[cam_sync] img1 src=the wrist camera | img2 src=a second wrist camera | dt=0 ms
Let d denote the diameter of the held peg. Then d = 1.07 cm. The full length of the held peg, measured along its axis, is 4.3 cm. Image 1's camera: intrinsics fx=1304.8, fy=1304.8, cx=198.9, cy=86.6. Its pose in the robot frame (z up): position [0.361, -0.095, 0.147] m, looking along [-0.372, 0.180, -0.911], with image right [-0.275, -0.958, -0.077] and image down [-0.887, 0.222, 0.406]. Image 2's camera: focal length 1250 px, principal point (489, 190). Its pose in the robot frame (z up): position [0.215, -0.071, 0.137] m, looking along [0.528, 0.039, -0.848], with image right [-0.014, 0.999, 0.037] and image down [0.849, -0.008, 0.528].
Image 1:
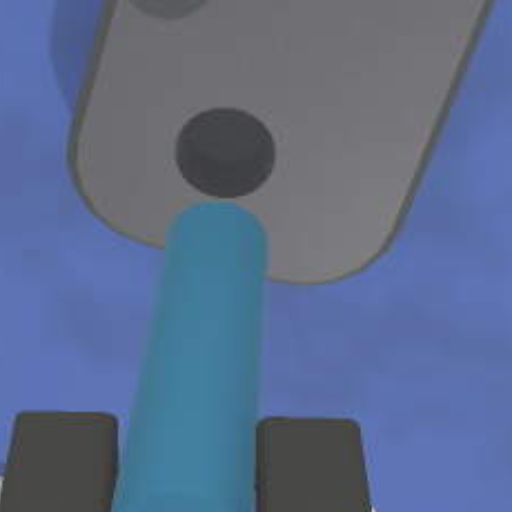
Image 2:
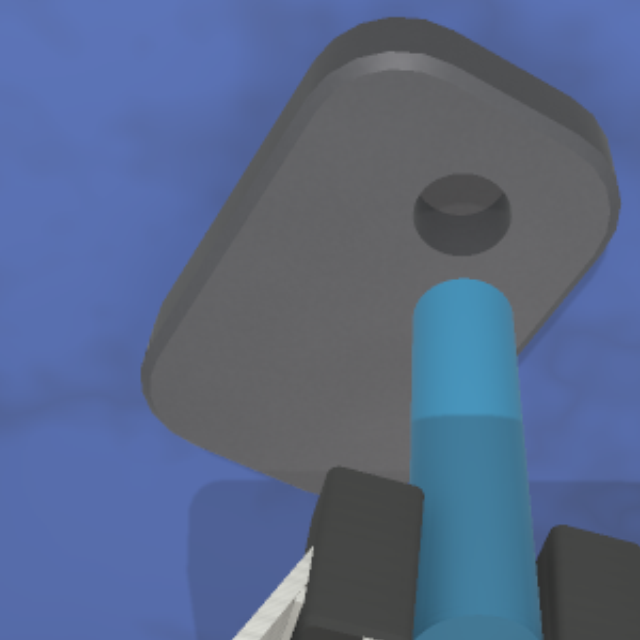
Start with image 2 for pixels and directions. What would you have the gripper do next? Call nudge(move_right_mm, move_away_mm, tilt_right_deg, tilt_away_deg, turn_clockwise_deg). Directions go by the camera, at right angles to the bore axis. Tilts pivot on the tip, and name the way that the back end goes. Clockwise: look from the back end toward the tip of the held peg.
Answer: nudge(0.3, 0.3, 0, 0, 0)
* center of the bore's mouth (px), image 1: (225, 153)
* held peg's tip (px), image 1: (217, 246)
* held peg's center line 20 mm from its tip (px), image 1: (201, 363)
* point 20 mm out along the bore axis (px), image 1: (213, 241)
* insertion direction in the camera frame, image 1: [0.08, -0.41, 0.91]
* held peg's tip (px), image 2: (463, 319)
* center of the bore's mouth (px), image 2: (462, 215)
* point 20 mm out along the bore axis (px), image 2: (465, 317)
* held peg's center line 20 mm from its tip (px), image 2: (467, 452)
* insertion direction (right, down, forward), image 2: [-0.04, -0.53, 0.85]
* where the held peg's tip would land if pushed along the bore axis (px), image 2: (459, 213)
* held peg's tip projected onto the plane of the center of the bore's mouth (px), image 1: (228, 155)
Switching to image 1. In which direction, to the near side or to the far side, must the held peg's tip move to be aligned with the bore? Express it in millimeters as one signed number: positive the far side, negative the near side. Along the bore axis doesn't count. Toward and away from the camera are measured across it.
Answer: -0.2
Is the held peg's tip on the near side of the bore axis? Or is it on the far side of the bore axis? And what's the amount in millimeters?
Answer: 0.2 mm to the far side
